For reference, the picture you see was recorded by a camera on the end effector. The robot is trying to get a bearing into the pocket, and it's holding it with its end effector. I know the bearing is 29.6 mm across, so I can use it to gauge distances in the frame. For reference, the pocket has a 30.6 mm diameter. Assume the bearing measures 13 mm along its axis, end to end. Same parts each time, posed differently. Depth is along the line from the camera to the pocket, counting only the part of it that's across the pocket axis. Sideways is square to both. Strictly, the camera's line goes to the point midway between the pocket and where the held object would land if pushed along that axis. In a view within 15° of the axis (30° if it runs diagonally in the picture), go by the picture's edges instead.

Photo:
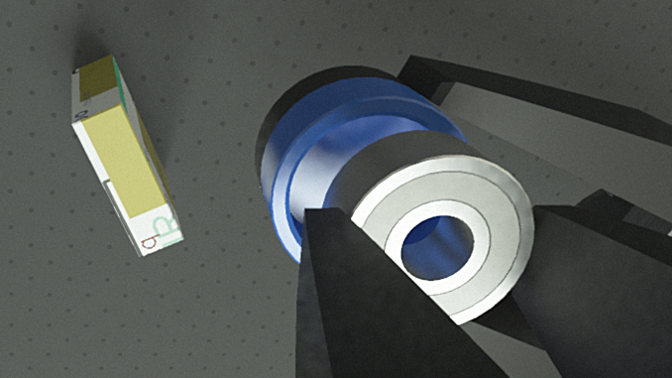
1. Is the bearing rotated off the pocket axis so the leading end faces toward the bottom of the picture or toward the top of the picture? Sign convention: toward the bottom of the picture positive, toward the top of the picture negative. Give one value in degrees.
2
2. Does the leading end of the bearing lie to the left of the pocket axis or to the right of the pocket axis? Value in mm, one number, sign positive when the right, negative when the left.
2.4
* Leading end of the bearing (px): (407, 215)
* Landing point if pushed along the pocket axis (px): (387, 188)
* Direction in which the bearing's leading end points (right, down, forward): [-0.02, -0.40, 0.91]

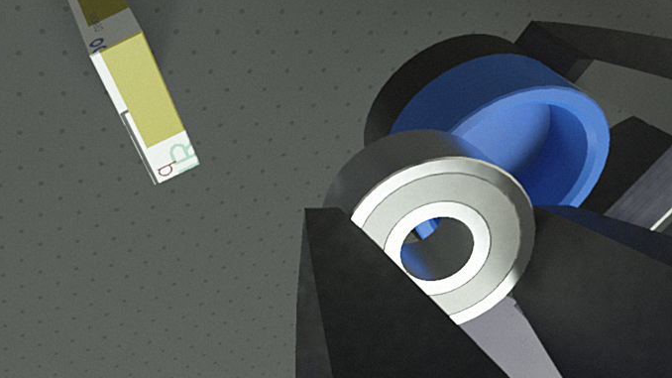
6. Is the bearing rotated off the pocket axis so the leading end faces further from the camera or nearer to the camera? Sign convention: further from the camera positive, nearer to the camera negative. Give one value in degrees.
14
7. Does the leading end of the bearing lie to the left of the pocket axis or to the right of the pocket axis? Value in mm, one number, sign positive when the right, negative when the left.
-16.4
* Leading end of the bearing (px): (409, 213)
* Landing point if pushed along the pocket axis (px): (385, 180)
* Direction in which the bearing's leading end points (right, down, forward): [-0.01, -0.43, 0.90]

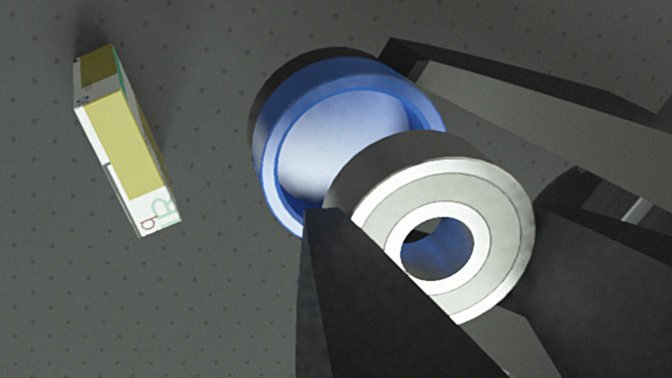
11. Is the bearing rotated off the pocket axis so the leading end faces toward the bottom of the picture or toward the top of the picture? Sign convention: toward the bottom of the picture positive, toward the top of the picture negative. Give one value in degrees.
0
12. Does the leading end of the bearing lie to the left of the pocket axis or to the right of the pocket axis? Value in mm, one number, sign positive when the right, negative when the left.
2.6
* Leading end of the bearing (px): (409, 213)
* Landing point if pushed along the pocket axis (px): (368, 160)
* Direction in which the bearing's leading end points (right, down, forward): [-0.01, -0.43, 0.90]
